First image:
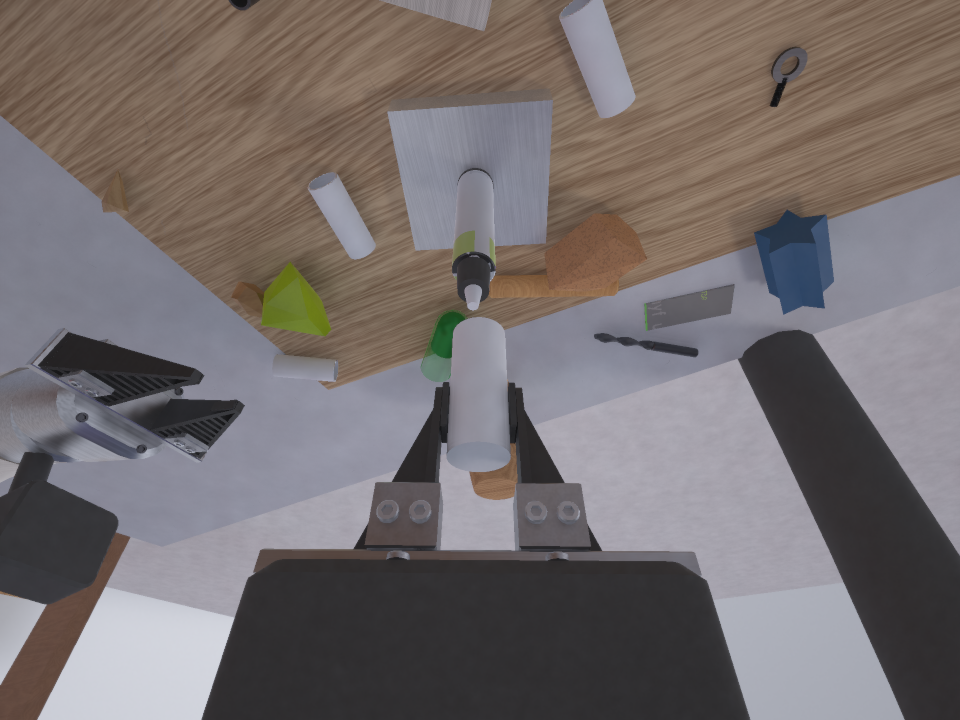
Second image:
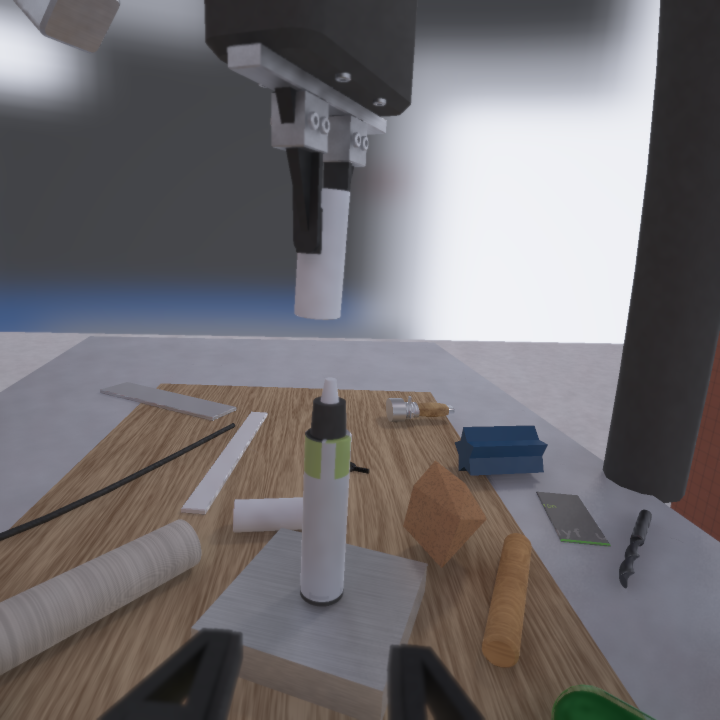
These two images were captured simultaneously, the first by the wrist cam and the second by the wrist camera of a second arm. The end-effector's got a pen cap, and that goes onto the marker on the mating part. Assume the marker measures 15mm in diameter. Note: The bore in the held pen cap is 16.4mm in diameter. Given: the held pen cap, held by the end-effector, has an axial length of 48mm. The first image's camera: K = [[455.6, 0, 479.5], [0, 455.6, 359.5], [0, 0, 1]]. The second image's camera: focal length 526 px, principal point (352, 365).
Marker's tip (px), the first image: (472, 306)
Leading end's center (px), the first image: (479, 335)
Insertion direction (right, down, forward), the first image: [0.00, -0.75, 0.67]
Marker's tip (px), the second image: (330, 379)
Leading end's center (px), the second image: (317, 315)
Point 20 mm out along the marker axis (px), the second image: (332, 330)
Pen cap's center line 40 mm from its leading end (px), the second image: (324, 213)
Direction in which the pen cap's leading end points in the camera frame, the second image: [-0.08, 0.96, 0.26]
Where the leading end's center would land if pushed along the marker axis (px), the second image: (315, 374)
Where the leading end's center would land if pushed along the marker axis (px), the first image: (479, 290)
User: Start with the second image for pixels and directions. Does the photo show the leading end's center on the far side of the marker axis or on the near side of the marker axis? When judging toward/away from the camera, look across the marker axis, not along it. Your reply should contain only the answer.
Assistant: Far side
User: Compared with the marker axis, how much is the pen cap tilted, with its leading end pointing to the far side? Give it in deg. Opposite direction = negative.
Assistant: 1
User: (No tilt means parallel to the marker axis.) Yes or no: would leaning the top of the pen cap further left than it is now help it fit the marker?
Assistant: yes
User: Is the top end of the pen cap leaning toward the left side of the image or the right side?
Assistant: Right side
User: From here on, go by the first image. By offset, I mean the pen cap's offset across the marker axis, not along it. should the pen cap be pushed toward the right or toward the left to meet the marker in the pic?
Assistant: toward the left
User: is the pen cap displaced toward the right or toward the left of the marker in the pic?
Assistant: toward the right
